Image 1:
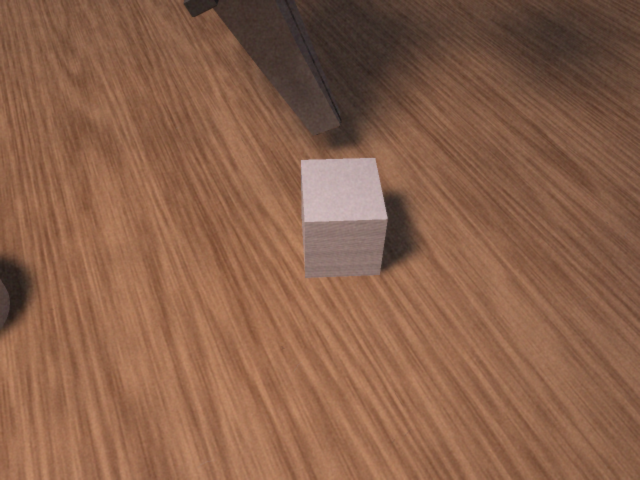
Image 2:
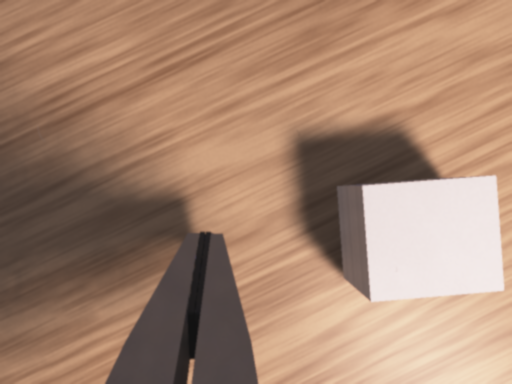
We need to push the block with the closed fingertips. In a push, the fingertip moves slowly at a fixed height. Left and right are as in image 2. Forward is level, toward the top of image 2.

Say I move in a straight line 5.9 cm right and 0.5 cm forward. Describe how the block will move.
It slides along with almost no turn.

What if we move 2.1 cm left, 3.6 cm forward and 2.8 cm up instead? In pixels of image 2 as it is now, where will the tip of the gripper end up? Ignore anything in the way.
(109, 117)
